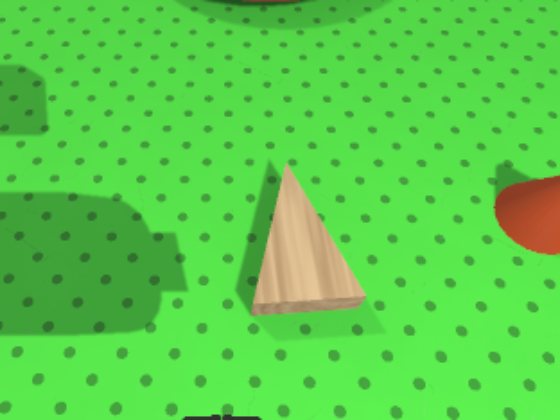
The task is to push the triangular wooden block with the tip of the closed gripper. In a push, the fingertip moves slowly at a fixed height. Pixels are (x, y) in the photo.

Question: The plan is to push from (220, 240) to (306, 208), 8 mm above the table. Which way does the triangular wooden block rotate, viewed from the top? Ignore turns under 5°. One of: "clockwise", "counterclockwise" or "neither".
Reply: clockwise
